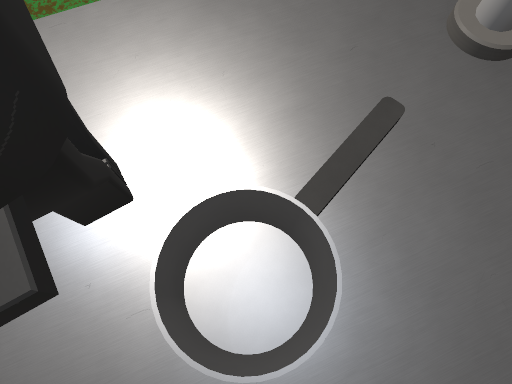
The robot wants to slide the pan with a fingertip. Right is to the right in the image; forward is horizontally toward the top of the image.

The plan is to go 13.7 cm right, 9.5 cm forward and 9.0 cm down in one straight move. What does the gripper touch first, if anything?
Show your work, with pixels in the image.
Path of the gripper's tip: (100, 193) to (354, 119)
Height above the table: 17.3 cm to 8.3 cm
Nothing is in the way.
Answer: Nothing
